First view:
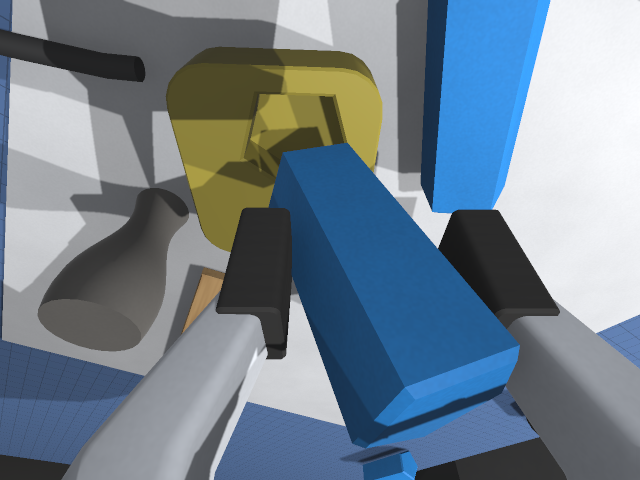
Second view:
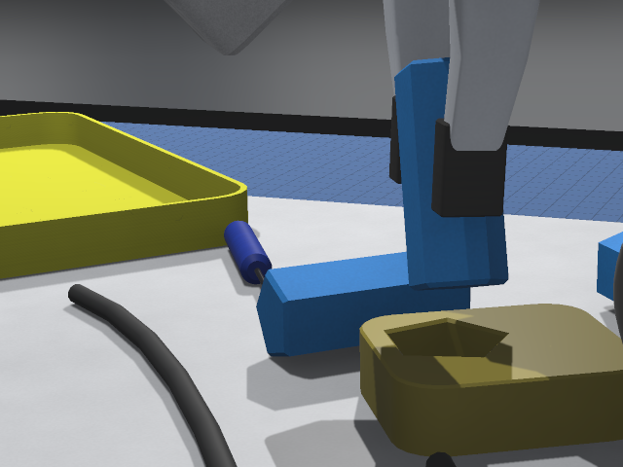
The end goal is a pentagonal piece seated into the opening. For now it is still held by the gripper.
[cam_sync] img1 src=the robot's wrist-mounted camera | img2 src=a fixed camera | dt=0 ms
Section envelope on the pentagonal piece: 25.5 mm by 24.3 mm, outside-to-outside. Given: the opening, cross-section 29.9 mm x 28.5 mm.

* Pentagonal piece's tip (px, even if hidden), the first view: [314, 184]
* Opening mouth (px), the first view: [295, 145]
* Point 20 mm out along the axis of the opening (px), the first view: [290, 185]
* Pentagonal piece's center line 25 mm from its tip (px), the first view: [352, 250]
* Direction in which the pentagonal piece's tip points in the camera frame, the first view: [-0.32, -0.65, 0.68]
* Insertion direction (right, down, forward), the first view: [0.00, -0.67, 0.74]
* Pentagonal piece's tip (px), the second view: [458, 287]
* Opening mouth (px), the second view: [445, 338]
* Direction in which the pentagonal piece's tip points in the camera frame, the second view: [0.07, 0.99, -0.08]
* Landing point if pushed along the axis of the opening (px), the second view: [458, 330]
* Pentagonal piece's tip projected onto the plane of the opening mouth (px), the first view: [314, 162]

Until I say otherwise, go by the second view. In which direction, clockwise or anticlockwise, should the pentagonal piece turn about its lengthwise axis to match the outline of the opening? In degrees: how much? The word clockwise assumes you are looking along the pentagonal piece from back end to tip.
1° clockwise

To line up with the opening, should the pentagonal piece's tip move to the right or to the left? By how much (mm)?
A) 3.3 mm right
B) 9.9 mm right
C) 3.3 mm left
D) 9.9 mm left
C

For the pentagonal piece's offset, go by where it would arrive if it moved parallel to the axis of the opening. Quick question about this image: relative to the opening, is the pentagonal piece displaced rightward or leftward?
It's displaced rightward.

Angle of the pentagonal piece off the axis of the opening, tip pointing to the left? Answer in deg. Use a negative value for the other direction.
-5

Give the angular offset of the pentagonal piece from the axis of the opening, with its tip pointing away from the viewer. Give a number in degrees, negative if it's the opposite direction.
-18

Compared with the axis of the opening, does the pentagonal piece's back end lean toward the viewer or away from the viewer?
Away

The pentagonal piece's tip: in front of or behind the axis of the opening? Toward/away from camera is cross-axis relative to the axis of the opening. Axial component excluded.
Behind

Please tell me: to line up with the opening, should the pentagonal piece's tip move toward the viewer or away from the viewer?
Toward

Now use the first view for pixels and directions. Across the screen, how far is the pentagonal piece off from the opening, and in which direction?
5.6 mm to the right

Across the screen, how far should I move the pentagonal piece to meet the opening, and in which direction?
5.6 mm to the left

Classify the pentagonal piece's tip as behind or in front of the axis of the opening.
Behind
